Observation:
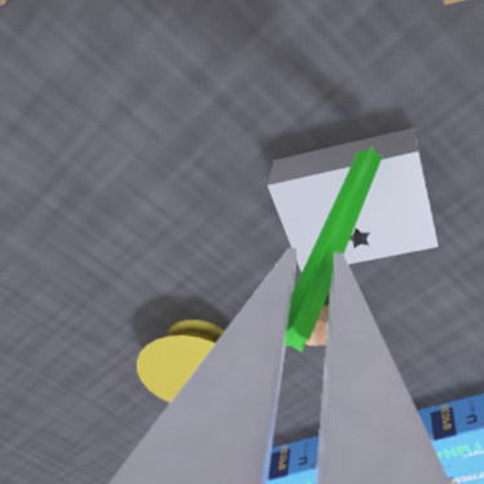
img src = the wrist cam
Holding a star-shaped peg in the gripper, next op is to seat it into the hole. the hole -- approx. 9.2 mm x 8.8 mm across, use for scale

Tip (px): (369, 157)
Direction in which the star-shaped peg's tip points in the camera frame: [0.26, -0.63, 0.73]
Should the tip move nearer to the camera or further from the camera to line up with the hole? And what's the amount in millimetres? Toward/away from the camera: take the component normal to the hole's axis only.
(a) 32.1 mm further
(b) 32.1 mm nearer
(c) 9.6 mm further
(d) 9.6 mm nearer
a
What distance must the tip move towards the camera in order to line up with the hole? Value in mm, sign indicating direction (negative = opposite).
-32.1
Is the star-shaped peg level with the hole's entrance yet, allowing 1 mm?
Yes
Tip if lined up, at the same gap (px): (359, 240)
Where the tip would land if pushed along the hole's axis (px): (369, 155)
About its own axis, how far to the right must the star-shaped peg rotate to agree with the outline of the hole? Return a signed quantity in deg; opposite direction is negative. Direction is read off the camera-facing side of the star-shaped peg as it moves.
-21
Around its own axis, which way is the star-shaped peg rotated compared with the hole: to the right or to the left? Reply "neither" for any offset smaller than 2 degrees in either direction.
Right
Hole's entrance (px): (359, 238)
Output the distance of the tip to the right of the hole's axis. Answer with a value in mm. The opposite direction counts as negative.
3.7
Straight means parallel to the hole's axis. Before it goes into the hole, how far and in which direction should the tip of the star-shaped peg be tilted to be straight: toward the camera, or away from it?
3° away from the camera
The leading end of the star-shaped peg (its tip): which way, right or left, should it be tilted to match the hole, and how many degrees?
Left, 13°
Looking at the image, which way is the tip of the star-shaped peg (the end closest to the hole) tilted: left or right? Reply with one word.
right
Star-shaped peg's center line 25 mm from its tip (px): (350, 201)
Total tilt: 13 degrees
